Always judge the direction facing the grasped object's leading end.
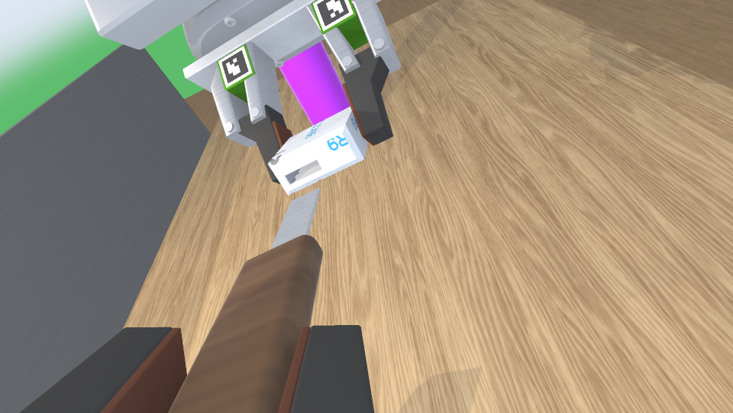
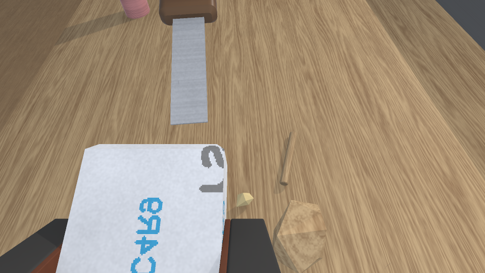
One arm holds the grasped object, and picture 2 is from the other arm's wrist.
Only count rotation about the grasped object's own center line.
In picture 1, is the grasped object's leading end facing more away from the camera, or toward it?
Away
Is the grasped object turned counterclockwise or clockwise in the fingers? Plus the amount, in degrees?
Clockwise, 26°
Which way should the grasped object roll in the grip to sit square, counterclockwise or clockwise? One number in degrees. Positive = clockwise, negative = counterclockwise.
-26
